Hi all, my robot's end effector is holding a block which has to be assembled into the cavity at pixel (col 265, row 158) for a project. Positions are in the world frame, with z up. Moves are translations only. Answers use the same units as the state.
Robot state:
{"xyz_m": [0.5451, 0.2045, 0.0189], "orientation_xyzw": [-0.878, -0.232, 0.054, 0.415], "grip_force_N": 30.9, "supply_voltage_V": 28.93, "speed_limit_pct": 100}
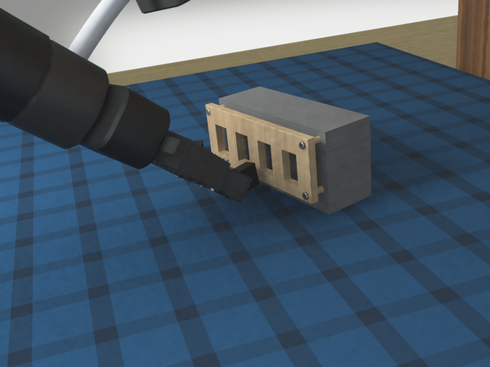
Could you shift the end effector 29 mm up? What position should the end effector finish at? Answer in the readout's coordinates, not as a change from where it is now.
[0.5451, 0.2045, 0.0479]
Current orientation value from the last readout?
[-0.878, -0.232, 0.054, 0.415]
